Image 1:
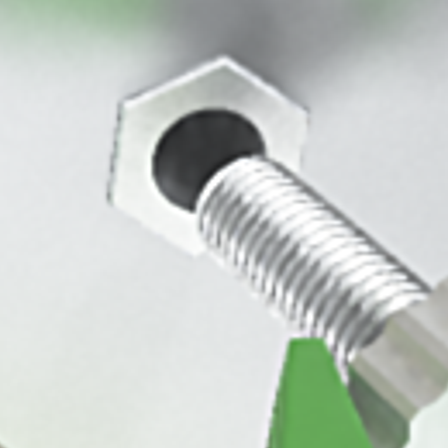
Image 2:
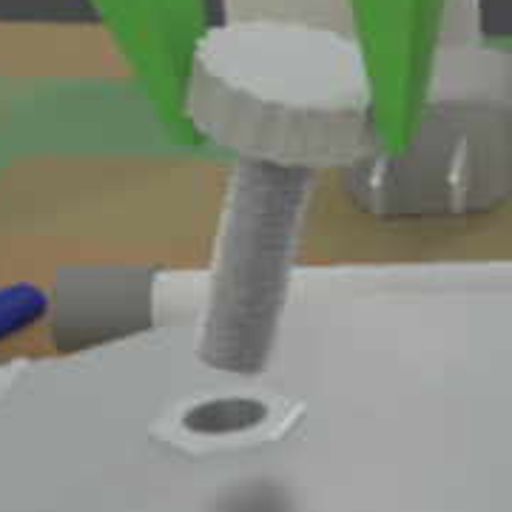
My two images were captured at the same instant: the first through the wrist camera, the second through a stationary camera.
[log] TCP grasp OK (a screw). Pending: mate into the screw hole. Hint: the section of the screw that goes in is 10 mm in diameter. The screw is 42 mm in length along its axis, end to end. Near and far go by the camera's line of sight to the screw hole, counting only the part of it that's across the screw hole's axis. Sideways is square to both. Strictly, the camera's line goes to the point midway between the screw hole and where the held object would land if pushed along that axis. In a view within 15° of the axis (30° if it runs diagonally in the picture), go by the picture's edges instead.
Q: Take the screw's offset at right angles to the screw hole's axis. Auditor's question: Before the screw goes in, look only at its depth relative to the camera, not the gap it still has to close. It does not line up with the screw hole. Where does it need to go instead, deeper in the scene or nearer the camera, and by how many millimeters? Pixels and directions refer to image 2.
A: Deeper in the scene, 1 mm
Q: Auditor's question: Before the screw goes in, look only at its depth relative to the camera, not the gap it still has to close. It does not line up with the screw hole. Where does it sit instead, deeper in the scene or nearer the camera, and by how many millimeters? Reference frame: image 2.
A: Nearer the camera, 1 mm
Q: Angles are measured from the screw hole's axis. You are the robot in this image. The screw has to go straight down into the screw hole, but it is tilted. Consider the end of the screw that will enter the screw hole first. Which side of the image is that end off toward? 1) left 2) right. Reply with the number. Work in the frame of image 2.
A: 1
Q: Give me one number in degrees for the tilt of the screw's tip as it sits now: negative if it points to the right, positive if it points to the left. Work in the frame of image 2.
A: +16°
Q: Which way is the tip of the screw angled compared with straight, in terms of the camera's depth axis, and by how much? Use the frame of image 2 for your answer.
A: Away from the camera, 8°
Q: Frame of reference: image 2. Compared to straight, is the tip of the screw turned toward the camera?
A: No
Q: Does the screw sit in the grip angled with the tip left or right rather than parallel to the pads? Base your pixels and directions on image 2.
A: left
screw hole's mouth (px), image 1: [209, 162]
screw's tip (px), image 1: [243, 206]
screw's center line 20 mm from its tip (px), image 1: [363, 315]
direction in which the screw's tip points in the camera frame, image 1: [-0.29, -0.49, 0.82]
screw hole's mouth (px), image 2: [225, 415]
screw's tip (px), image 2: [230, 359]
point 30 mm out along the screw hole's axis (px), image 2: [201, 197]
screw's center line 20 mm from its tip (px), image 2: [261, 222]
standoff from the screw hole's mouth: 0.8 cm
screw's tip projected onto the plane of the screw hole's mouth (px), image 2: [237, 418]
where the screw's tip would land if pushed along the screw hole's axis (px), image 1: [227, 168]
